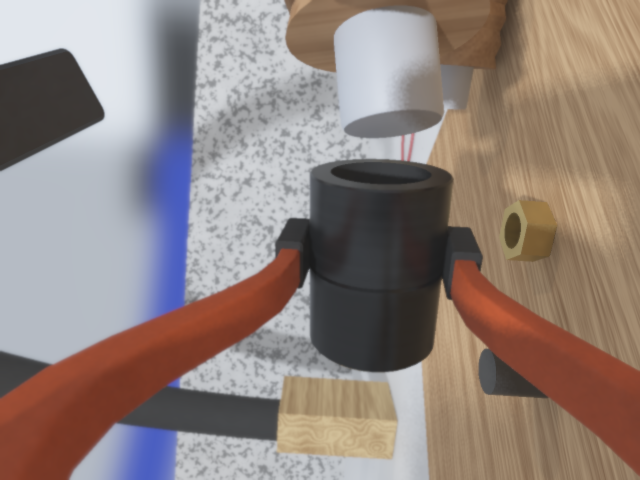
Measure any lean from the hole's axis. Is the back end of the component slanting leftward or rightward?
It slants leftward.

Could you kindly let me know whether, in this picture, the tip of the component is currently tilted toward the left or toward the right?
The tip is tilted toward the right.

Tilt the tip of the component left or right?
Left

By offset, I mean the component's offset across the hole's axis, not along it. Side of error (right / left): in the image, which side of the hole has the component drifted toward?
Right

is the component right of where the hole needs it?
yes

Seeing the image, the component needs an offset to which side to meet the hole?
The left

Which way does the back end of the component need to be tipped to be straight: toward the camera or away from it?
The back end needs to be tipped toward the camera.

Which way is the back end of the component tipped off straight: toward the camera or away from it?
The back end is tipped away from the camera.

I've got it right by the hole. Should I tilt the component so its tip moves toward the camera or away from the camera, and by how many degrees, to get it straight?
Tip away from the camera, 22°
